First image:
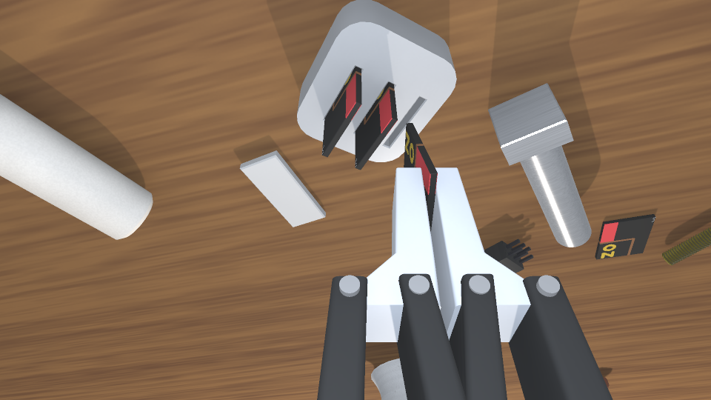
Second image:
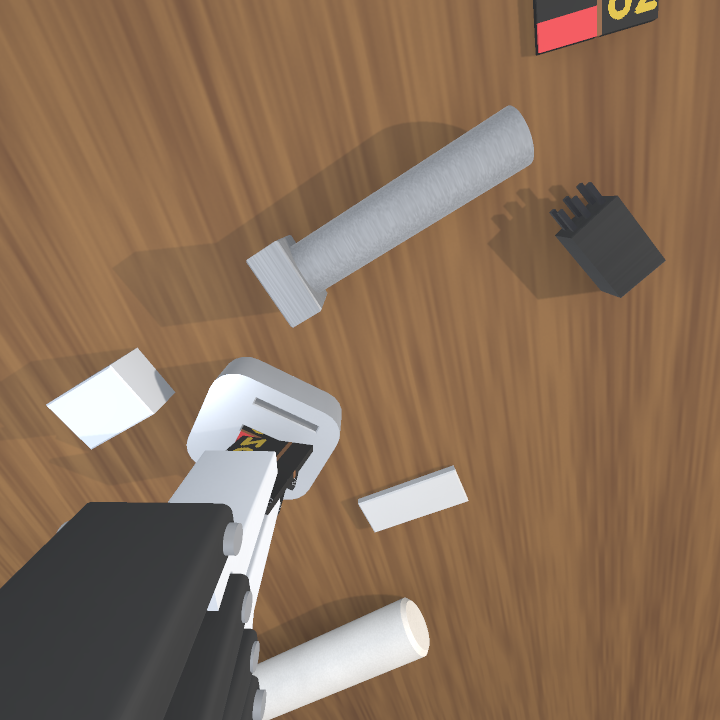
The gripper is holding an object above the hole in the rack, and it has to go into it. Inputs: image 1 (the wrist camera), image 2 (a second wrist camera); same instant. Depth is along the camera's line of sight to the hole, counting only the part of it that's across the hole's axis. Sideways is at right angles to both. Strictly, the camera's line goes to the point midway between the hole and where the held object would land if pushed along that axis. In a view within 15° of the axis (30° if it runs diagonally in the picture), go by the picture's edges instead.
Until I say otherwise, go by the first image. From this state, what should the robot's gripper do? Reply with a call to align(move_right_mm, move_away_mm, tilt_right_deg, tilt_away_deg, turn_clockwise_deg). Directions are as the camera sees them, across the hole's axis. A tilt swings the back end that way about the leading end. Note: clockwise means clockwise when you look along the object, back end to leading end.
align(0.1, -0.1, -8, 12, 28)
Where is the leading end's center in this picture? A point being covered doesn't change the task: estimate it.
[407, 155]
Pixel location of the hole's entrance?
[403, 123]
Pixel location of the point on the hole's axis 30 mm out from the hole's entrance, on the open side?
[410, 182]
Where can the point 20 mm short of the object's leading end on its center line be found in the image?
[420, 187]
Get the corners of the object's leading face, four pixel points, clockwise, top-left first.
[406, 122], [412, 122], [408, 185], [402, 185]
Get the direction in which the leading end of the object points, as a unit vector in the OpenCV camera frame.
[-0.10, -0.56, 0.82]
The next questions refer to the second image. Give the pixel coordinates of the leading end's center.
[277, 442]
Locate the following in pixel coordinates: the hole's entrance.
[286, 415]
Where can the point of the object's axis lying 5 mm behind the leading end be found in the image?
[270, 450]
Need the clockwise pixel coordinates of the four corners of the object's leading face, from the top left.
[243, 435], [313, 444], [313, 450], [243, 441]
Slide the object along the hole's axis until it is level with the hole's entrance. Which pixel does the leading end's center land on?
[287, 415]
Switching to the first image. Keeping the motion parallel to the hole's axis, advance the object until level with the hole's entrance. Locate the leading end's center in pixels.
[403, 124]
